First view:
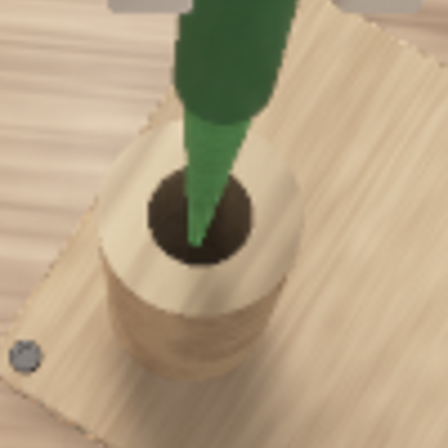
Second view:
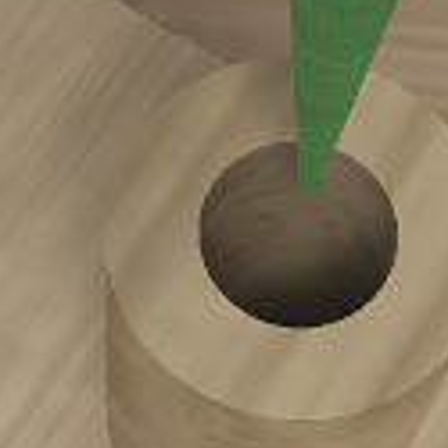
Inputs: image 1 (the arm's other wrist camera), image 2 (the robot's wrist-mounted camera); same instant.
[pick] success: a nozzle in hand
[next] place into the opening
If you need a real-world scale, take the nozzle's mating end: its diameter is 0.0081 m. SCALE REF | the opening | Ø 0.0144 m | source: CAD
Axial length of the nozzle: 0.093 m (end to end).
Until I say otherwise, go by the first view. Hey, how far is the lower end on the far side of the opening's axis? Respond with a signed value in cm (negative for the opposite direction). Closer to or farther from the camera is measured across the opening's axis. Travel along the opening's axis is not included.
-0.39
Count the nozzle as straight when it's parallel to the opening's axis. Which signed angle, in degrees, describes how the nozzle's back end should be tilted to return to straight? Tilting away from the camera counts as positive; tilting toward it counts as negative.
-2°
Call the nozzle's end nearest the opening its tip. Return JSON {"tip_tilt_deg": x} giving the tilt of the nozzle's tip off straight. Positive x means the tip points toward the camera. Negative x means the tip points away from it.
{"tip_tilt_deg": 2}
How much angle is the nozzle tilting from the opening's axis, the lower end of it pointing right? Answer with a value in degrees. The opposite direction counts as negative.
-1
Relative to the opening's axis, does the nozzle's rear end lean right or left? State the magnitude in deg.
Right, 1°
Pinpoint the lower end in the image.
[195, 240]
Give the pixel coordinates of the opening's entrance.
[200, 215]
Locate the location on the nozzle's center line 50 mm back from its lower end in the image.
[226, 64]
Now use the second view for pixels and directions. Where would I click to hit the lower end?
[309, 178]
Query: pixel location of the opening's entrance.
[298, 233]
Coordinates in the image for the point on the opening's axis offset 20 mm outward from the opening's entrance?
[322, 126]
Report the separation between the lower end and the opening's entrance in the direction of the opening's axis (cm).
0.11 cm
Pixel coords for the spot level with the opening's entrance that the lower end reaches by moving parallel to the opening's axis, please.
[308, 184]
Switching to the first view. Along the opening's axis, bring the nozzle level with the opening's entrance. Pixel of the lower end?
[194, 242]
